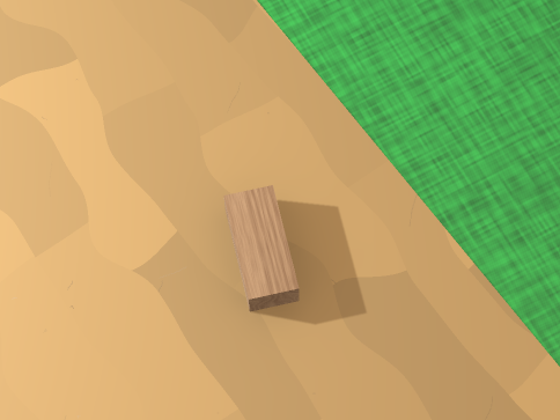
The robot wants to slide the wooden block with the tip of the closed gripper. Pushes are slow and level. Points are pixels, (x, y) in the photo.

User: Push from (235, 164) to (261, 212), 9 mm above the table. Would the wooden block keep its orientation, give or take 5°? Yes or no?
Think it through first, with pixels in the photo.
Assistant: In the photo, it goes mostly down.
The center of mass is at (261, 248).
The push's line passes right of the center of mass.
Pushing down, right of the center of mass, turns it clockwise.
Answer: No
